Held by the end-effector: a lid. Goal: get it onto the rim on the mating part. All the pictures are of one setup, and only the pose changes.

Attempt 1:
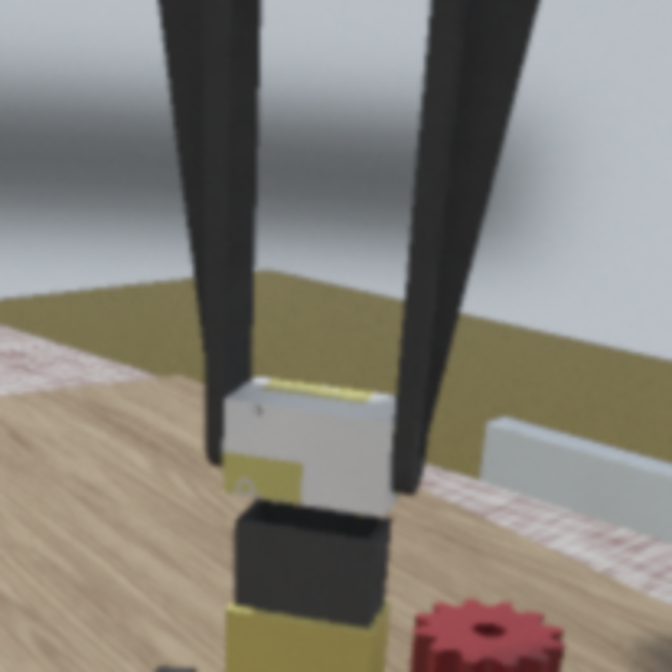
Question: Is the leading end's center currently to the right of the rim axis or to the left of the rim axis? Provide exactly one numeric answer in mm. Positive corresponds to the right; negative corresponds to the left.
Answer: 0.0
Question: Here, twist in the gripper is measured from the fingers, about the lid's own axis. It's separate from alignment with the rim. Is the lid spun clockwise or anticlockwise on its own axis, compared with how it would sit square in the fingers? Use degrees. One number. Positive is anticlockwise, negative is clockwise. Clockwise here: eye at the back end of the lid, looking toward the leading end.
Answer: 0
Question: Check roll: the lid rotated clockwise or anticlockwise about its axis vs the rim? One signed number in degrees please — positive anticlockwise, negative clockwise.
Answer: 0
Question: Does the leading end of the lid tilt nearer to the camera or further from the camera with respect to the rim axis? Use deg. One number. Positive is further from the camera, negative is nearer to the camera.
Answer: 0

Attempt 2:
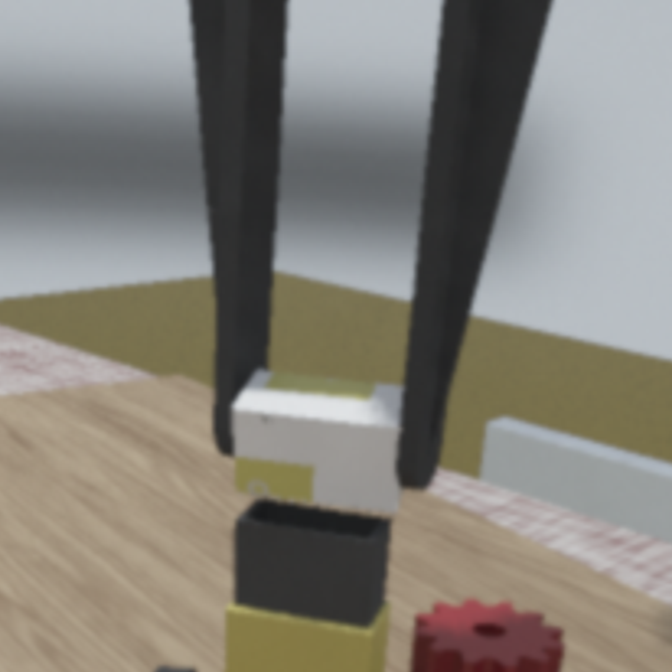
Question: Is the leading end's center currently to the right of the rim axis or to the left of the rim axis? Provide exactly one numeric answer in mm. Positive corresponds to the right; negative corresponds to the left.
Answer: +1.9
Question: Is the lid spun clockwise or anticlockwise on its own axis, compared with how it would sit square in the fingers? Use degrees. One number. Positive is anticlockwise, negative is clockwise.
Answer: +12
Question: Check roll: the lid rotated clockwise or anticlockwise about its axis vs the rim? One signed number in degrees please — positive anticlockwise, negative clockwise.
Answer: +4
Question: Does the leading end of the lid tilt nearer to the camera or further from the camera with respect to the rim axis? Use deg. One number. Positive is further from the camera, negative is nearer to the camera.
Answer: +10

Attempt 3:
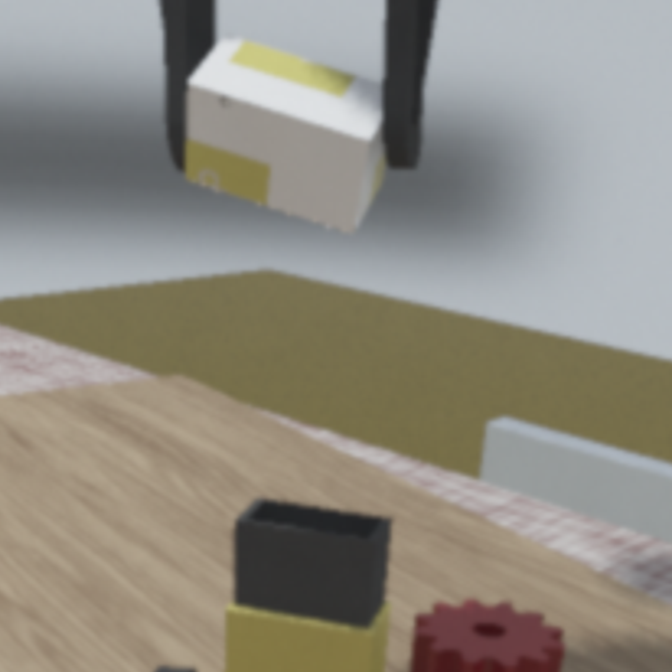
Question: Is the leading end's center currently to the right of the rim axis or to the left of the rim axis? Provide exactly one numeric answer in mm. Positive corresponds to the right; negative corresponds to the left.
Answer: -9.7
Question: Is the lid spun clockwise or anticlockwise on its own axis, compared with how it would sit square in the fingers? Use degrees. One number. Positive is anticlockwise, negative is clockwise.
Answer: -6
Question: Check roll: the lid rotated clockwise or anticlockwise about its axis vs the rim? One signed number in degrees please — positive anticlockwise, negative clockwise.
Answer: 0
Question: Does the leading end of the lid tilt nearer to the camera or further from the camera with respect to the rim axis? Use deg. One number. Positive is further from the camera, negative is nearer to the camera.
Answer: +27

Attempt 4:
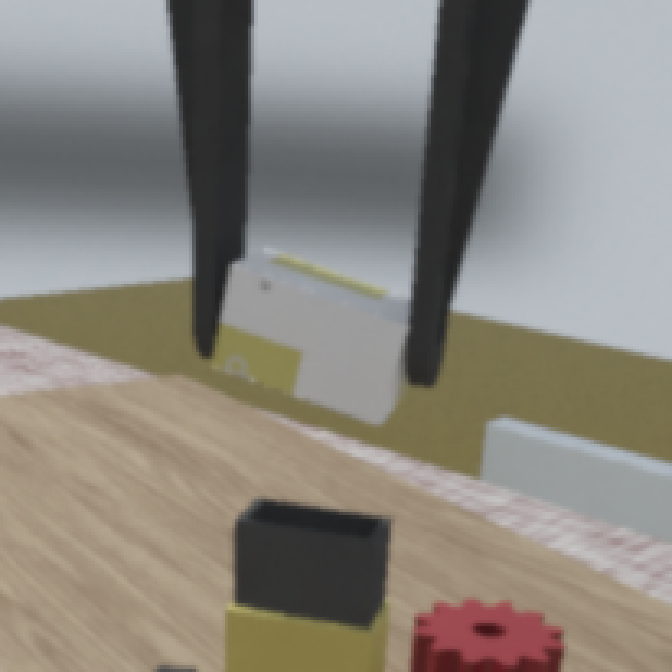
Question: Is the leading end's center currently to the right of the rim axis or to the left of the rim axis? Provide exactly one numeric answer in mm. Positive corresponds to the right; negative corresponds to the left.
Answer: -2.6
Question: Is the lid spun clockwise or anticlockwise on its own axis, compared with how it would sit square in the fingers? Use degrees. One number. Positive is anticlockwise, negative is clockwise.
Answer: 0
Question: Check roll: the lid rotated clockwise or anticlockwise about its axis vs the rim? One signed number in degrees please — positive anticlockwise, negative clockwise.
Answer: 0
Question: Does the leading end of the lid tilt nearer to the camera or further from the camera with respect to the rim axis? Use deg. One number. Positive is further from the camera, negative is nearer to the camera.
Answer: +5

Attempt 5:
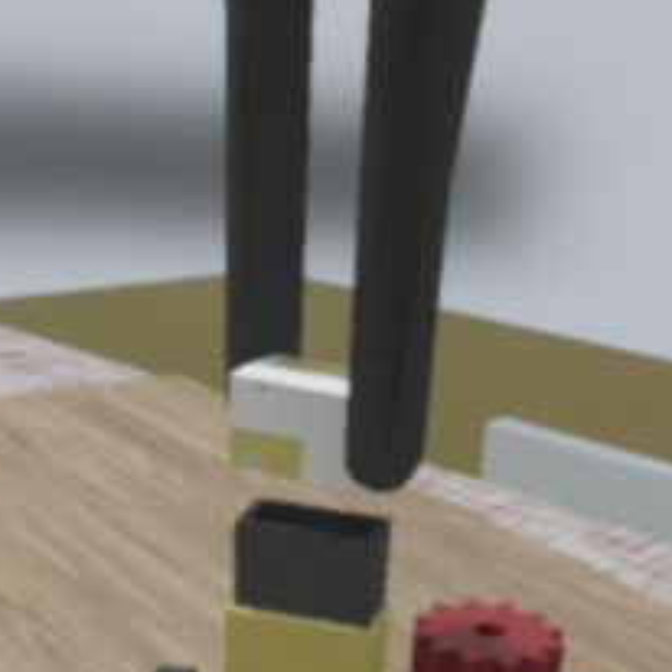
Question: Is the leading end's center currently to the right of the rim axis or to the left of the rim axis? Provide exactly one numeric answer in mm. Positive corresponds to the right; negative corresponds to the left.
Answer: +1.2
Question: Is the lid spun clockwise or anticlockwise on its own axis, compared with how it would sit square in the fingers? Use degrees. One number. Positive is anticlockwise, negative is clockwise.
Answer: +29
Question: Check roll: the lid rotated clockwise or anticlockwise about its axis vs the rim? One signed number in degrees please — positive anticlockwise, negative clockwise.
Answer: -9
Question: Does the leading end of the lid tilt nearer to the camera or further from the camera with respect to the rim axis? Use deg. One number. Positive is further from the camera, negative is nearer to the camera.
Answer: +1

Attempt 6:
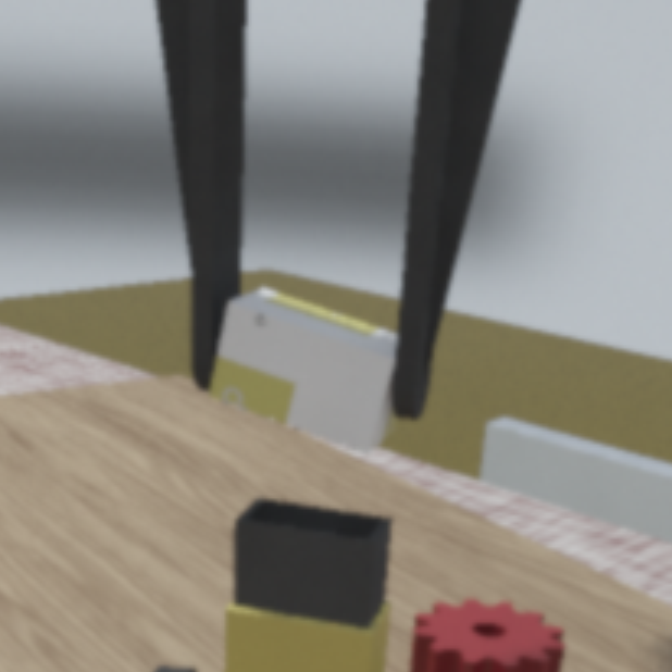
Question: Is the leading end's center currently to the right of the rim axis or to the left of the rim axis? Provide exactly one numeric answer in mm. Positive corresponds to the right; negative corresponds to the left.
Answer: -3.9
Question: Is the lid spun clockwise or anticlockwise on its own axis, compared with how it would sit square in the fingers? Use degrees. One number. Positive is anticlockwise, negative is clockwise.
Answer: -1
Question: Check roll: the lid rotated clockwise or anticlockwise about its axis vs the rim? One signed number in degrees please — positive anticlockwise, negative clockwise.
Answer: -1
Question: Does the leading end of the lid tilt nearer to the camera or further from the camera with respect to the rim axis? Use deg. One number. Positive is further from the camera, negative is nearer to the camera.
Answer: +2
